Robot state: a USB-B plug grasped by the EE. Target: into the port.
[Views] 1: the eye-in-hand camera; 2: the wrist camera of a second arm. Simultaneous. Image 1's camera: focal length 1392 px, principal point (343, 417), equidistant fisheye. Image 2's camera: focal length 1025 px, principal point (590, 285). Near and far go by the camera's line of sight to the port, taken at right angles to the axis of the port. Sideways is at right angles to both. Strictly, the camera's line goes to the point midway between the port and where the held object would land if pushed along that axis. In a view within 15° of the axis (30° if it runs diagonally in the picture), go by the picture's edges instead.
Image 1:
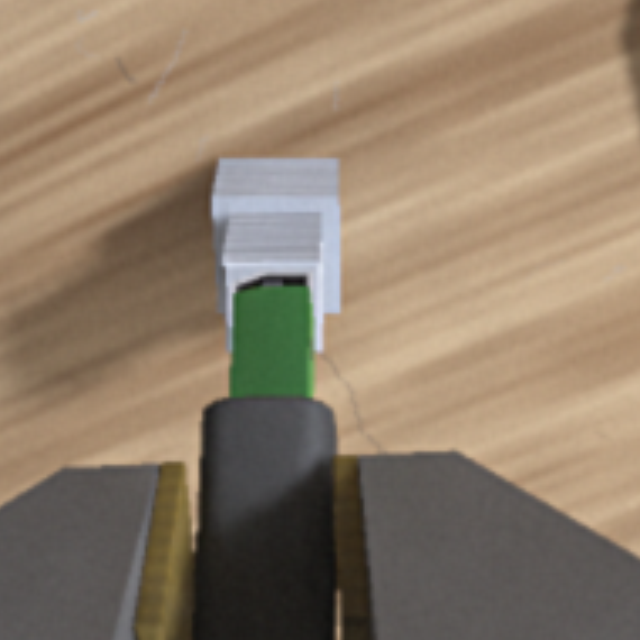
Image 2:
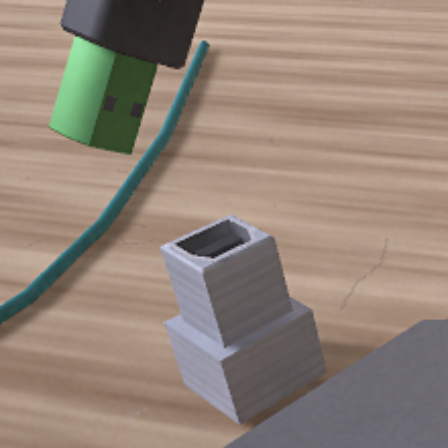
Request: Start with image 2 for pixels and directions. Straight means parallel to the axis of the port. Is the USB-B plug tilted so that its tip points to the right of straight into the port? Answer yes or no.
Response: no
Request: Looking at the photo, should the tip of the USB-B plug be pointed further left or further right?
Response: It should be pointed further right.
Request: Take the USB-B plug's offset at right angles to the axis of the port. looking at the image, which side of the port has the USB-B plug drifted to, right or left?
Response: left
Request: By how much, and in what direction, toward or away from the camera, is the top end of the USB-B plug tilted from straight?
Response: 14° away from the camera
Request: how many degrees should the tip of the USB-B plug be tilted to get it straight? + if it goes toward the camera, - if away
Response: -14°
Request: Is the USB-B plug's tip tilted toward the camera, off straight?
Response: Yes.
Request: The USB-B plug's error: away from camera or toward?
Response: Toward the camera.
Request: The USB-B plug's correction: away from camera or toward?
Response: Away from the camera.
